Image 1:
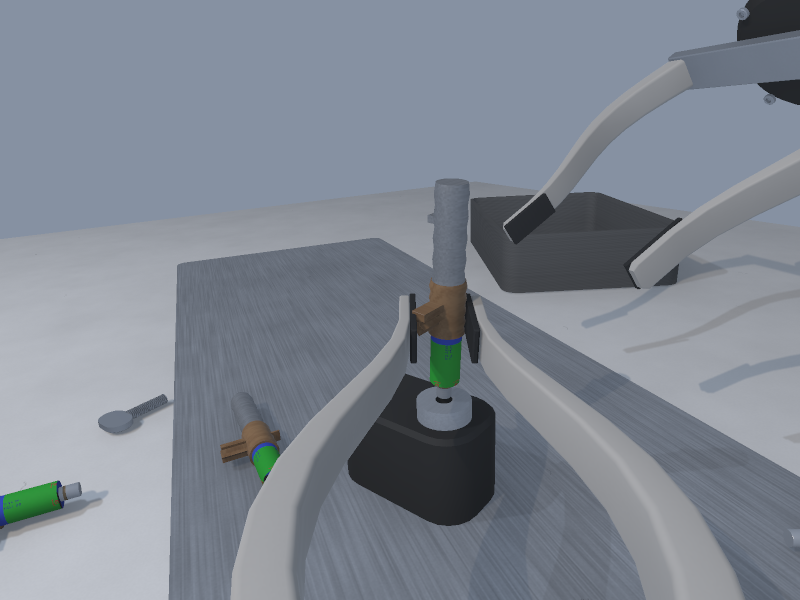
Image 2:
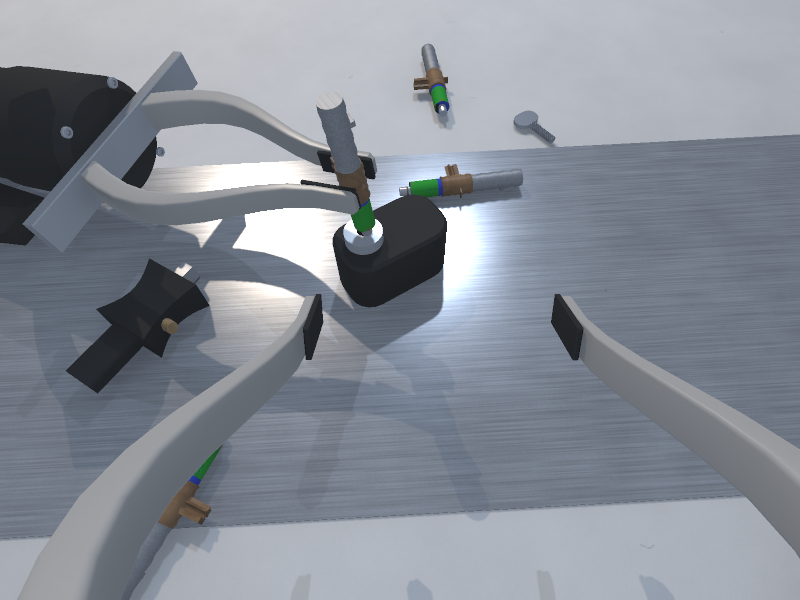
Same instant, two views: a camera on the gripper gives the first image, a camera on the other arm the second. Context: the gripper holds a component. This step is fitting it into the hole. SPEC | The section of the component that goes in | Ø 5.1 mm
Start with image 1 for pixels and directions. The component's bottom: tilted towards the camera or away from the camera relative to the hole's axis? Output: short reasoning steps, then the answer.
If it were straight, the component would be seen about 61° from end-on
It's seen about 55° from end-on
Its back end leans 61 - 55 = 6° towards the camera, so its bottom points away from the camera
Final answer: Away
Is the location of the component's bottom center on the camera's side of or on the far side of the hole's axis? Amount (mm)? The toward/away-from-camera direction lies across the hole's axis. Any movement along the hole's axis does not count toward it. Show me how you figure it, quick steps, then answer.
Image 1: bottom at [444, 394], hole at [444, 399]
Image 2: bottom at [367, 231], hole at [363, 230]
Let g be the gap along the axis, d the offset away from image 1's camera, and s the offset to the right in image 1
s ≈ 0.0 mm
In image 1 it looks 1.4 mm out along the axis: 0.87 g + 0.5 d = 1.4
In image 2 it looks 1.9 mm across the axis (right is positive): 0.86 d - 0.5 s = 1.9
Solving: g = 0.3 mm, d = 2.2 mm
Final answer: 2.2 mm to the far side
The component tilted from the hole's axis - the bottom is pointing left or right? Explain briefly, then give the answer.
Bottom at [444, 394]
50 mm back along its center line: [449, 254]
If it were straight, that would be at [440, 250]
The difference has a component of 8.6 px right
At about 3.33 px/mm, that's 8.6 / 3.33 = 2.6 mm
Its back end leans asin(2.6 / 50) = 3° that way, so its bottom points left
Final answer: Left
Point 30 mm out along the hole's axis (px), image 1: [442, 315]
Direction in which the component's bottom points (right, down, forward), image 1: [0.00, 0.91, 0.42]
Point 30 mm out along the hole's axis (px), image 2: [356, 184]
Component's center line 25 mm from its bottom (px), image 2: [356, 194]
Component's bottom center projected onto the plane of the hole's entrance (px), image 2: [367, 232]
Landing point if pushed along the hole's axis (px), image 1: [444, 395]
